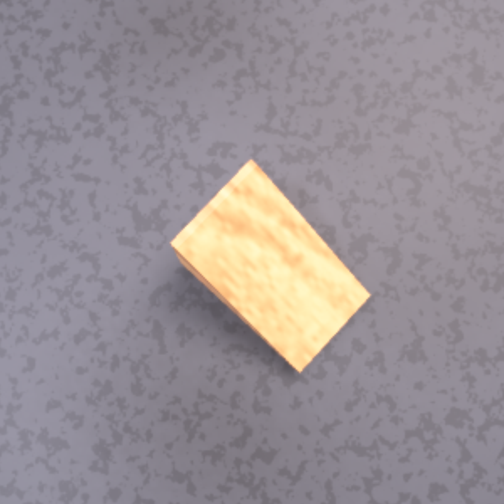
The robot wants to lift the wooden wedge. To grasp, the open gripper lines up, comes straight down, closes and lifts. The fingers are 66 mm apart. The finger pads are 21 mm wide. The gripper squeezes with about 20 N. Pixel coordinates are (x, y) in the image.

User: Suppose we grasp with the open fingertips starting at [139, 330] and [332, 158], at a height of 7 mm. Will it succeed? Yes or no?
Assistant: Yes
